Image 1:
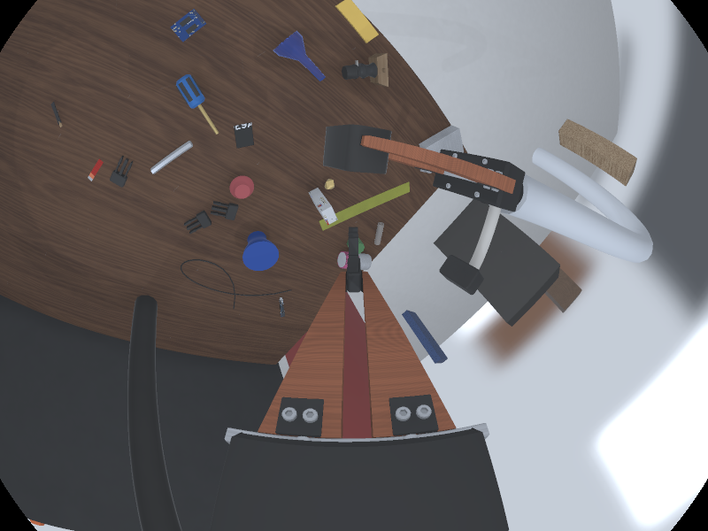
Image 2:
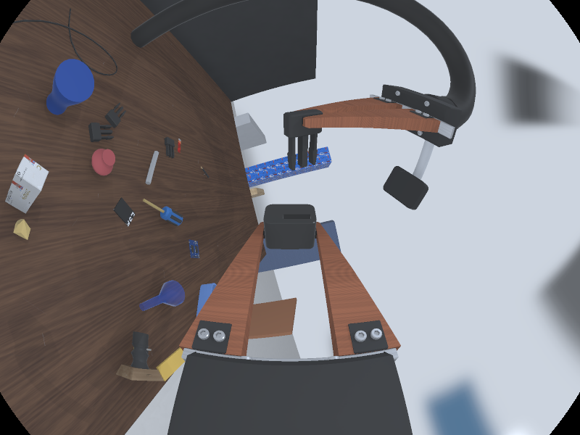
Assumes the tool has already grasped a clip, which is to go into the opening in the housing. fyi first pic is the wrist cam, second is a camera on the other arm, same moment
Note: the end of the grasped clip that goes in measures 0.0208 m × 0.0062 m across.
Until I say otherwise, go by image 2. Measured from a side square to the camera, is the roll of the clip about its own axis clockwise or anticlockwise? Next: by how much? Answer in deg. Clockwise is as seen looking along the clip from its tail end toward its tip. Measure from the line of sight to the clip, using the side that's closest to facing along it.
anticlockwise, 32°
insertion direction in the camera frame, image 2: [0.00, 0.82, 0.57]
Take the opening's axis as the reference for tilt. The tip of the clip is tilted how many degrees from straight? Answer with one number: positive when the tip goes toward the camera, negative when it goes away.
-8°
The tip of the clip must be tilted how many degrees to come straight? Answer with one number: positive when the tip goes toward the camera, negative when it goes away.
+8°
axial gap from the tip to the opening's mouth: 39.4 mm
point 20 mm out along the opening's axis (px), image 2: [297, 193]
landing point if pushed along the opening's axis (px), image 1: [360, 170]
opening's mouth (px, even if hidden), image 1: [364, 170]
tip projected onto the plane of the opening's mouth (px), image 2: [300, 213]
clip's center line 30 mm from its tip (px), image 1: [354, 272]
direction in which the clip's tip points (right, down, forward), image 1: [-0.02, -0.87, -0.50]
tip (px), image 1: [353, 232]
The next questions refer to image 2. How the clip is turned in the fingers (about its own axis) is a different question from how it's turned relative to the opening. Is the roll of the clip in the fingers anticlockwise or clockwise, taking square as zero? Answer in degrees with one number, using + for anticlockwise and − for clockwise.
0
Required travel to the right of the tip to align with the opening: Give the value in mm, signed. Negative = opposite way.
-2.9
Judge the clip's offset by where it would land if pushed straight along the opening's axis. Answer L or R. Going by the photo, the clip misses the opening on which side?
R
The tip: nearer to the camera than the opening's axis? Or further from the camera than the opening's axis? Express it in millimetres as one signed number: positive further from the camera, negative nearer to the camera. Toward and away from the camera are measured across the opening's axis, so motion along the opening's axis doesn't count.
5.0
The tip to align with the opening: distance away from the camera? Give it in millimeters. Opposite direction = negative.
-5.0
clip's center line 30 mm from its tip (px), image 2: [303, 124]
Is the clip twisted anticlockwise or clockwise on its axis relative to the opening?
anticlockwise
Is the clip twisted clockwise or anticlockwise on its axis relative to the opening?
anticlockwise
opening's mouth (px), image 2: [297, 216]
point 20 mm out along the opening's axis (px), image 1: [360, 201]
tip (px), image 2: [302, 165]
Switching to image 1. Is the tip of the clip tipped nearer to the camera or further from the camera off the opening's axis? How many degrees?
nearer, 5°
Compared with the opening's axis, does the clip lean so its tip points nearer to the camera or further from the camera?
nearer
